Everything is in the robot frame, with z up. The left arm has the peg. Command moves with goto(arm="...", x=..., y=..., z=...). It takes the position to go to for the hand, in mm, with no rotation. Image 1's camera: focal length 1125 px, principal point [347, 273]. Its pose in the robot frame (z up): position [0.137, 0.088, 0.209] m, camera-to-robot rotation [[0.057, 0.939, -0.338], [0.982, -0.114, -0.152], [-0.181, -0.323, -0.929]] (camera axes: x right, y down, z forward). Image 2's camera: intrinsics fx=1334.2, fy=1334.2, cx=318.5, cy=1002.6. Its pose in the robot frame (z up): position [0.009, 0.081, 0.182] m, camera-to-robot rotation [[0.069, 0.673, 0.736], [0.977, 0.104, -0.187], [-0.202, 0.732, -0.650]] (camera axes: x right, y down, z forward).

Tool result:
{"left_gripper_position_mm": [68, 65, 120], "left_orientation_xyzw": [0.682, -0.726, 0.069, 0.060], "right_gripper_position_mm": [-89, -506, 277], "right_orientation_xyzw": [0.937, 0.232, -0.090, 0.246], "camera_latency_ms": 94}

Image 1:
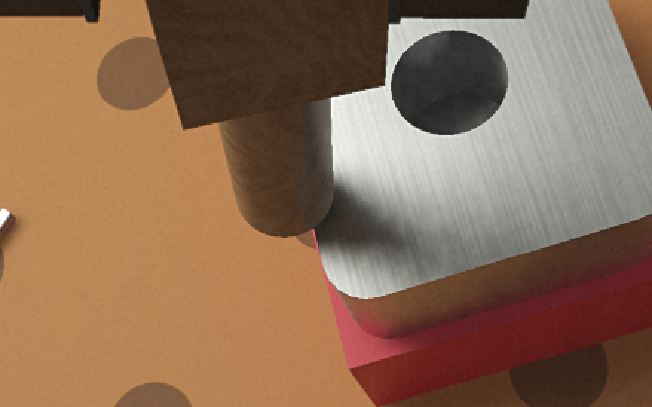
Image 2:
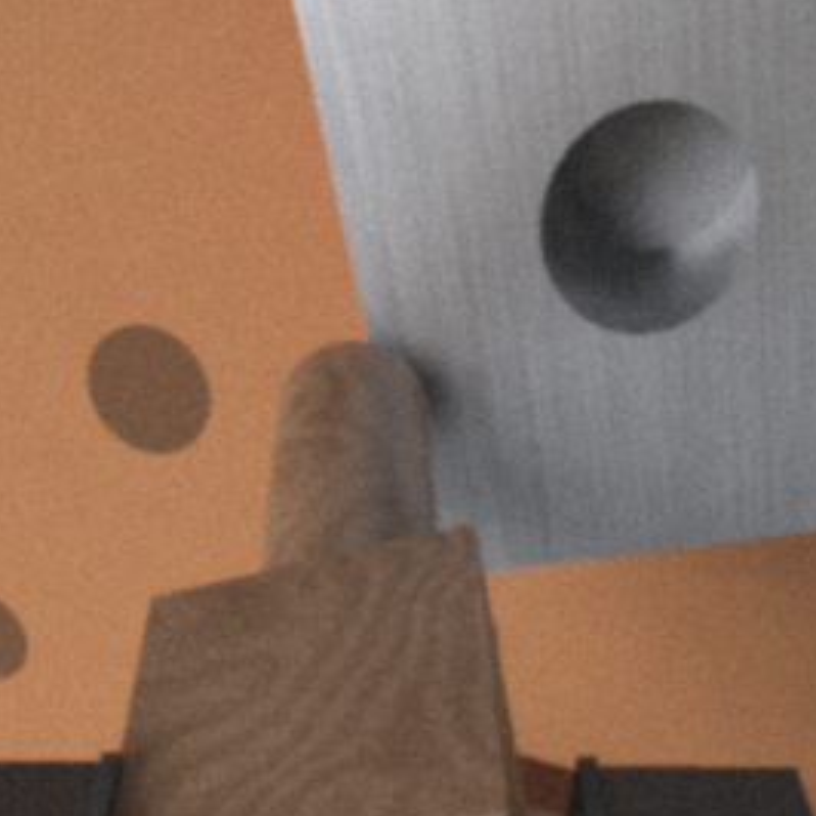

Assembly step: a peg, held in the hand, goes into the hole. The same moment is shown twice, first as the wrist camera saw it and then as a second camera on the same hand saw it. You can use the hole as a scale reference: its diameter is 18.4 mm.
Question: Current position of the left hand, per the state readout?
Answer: [68, 65, 120]
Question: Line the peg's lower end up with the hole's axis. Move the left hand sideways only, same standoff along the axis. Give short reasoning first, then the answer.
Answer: Now at [68, 65, 120]
Move by [-16, 26, 0]
x: 68 - 16 = 52
y: 65 + 26 = 91
z: 120 + 0 = 120
So: goto(arm="left", x=52, y=91, z=120)
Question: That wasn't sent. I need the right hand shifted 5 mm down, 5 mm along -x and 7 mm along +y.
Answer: goto(arm="right", x=-94, y=-499, z=272)
